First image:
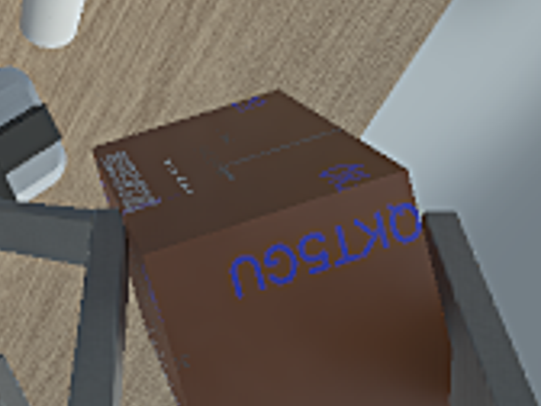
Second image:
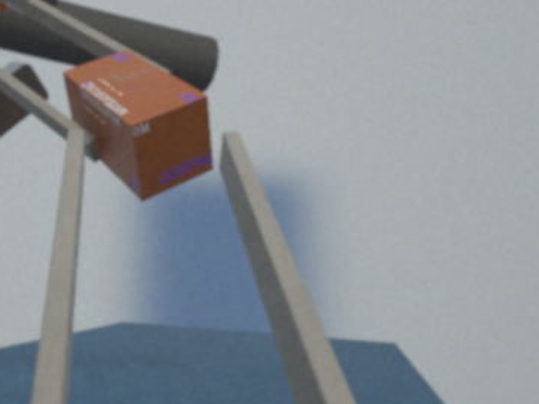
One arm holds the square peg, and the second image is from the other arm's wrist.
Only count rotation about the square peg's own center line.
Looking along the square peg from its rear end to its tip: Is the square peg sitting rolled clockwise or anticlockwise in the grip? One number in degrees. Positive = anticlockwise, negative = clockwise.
16
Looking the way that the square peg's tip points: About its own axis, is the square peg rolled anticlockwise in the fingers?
yes
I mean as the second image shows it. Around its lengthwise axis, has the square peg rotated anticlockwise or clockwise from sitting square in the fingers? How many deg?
16° clockwise
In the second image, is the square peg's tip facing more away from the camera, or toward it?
toward
